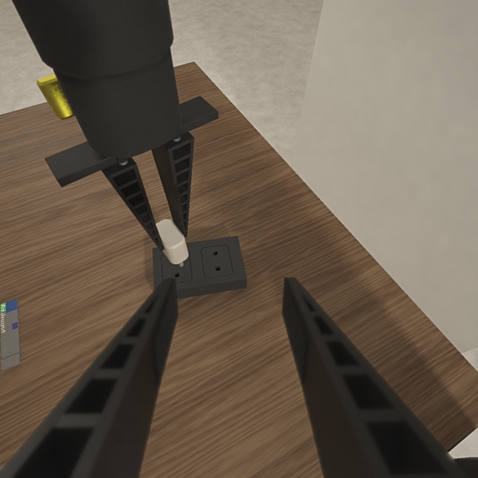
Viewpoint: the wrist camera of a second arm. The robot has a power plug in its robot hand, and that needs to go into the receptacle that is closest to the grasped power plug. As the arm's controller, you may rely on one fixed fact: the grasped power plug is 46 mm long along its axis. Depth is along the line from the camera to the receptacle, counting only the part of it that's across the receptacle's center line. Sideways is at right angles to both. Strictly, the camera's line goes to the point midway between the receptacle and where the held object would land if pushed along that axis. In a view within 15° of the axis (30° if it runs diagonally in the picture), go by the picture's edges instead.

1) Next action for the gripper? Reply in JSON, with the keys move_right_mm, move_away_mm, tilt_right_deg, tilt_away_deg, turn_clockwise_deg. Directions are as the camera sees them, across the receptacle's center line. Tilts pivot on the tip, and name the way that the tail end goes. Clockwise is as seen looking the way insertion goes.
{"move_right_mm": -3.0, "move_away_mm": 0.4, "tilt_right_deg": 0, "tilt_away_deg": 1, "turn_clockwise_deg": 26}
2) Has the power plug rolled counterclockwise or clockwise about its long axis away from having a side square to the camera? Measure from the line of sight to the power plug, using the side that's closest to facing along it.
counterclockwise
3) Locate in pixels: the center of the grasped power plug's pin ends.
(176, 258)
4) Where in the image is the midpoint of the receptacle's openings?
(176, 266)
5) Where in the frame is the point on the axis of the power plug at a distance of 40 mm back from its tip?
(169, 236)
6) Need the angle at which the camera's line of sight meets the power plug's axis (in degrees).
31°
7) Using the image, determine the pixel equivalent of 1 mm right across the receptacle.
1.0
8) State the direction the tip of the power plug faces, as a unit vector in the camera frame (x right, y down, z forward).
[-0.01, 0.54, 0.84]
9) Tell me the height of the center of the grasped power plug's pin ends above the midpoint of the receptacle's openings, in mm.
17 mm
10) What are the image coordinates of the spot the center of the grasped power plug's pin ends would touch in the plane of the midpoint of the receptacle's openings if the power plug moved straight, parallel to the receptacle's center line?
(179, 266)
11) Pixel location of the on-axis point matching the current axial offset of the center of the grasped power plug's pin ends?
(173, 258)
